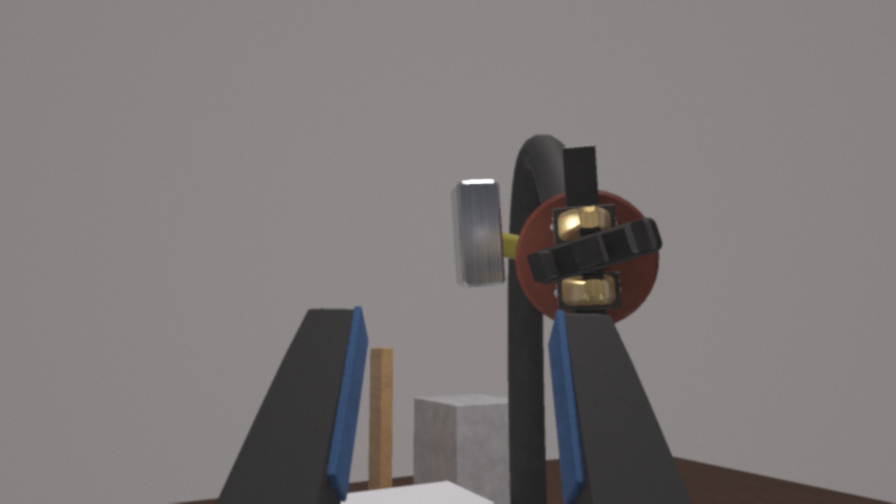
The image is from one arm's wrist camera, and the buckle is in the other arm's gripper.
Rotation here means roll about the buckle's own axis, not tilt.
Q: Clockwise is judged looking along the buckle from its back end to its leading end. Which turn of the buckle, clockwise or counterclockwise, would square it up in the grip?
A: counterclockwise
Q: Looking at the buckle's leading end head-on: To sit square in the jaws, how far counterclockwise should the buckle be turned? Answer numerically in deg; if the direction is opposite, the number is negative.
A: -14
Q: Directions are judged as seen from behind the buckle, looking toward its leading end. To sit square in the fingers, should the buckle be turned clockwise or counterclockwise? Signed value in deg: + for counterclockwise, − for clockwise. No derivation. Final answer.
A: 14
